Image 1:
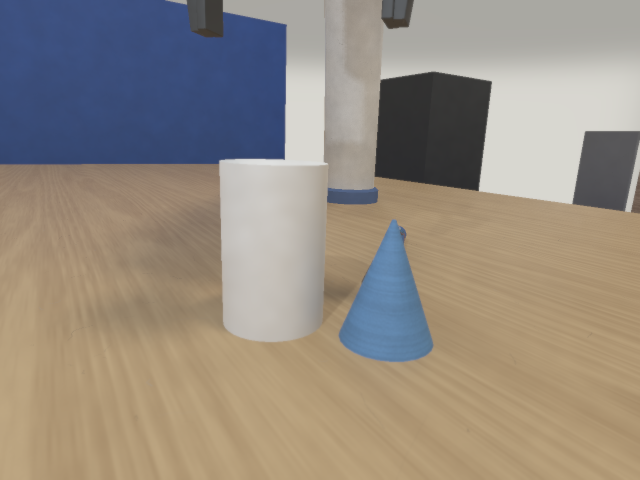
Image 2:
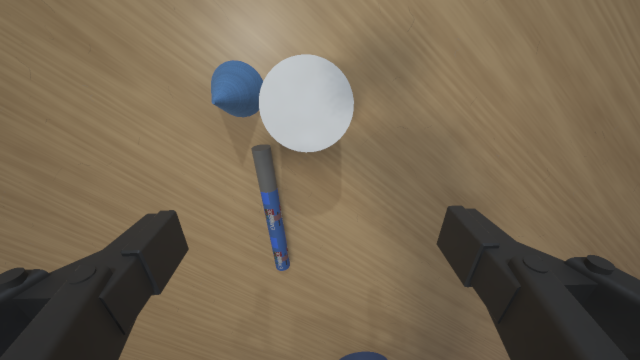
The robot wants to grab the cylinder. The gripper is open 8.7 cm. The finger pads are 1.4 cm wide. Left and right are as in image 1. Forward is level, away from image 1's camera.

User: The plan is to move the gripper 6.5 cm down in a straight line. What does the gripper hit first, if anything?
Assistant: Nothing
